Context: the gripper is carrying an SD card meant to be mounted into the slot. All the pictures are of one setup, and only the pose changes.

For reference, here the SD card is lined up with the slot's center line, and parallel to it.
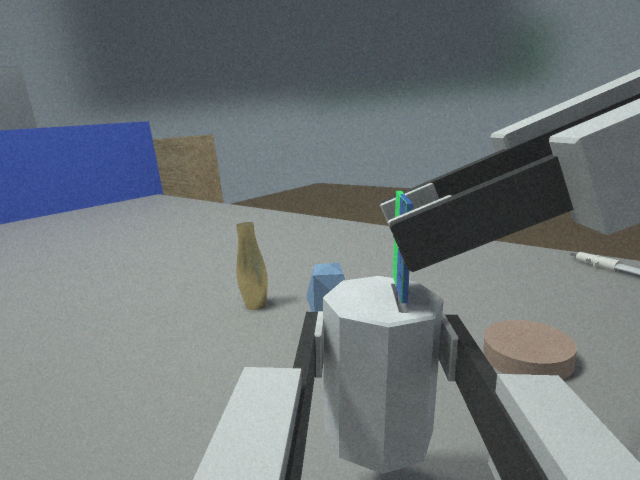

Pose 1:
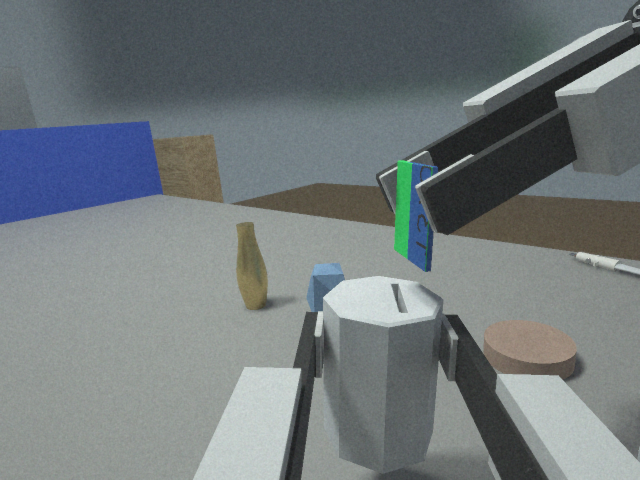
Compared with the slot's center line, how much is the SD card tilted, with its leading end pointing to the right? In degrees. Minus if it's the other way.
0
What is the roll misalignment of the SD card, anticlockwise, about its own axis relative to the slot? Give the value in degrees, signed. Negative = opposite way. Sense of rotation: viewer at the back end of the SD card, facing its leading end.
+16
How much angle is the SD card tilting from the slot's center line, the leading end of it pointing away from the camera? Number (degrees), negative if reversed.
0
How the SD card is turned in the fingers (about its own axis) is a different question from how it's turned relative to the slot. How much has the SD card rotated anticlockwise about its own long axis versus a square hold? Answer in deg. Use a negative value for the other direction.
-2

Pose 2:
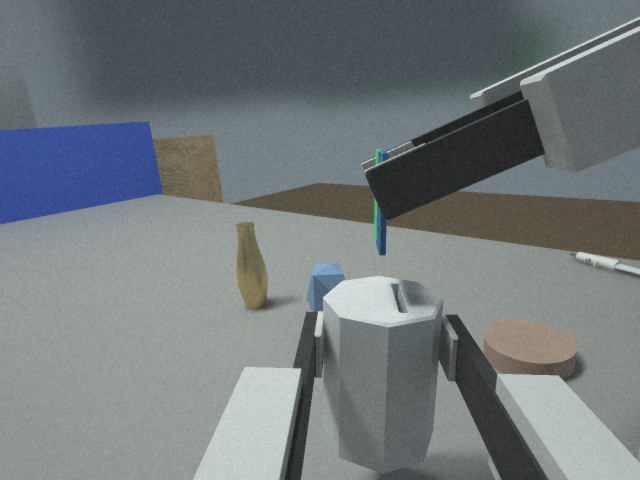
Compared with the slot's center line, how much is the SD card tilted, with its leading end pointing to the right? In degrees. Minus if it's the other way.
0
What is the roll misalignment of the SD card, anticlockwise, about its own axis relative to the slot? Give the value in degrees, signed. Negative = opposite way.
0
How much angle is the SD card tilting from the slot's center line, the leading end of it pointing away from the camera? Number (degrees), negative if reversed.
-1
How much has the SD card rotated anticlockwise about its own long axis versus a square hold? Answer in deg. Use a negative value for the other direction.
0
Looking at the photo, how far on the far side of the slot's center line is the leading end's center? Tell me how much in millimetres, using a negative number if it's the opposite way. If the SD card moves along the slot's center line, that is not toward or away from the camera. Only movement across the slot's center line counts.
+3.8
